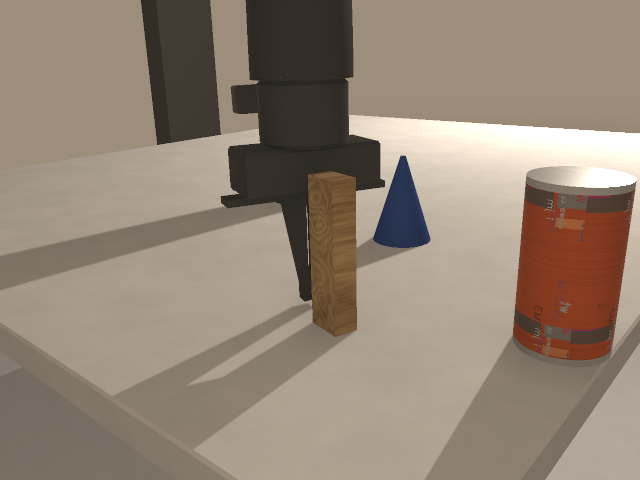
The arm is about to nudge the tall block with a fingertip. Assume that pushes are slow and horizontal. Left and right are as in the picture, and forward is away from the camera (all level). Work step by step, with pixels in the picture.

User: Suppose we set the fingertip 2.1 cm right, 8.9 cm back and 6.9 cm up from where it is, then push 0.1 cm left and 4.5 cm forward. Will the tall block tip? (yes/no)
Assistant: Center of mass: (332, 254)
Path: (335, 255) to (332, 234)
The push is 7.5 cm up, and the edge of the base is 1.8 cm past the center of mass.
Tipping takes table friction over about 0.2, and most tables have more.
Answer: yes
